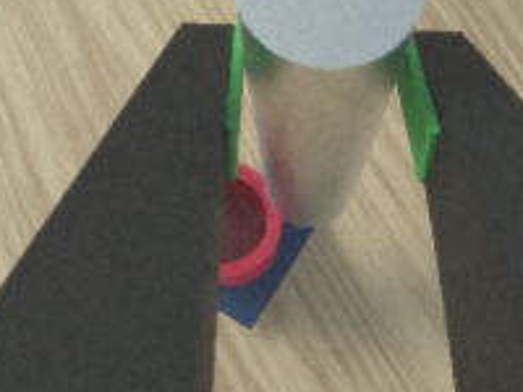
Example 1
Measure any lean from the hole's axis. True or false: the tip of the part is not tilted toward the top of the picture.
True
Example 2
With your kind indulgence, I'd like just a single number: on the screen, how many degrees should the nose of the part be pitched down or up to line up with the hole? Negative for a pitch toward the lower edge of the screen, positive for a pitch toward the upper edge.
+1.6°
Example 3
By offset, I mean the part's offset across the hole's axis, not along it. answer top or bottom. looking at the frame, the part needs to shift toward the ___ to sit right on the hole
bottom
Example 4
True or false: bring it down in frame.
True
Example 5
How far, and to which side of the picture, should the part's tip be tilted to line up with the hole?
2.2° to the left
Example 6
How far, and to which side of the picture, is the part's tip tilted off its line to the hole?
2.2° to the right
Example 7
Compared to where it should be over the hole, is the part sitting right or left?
right
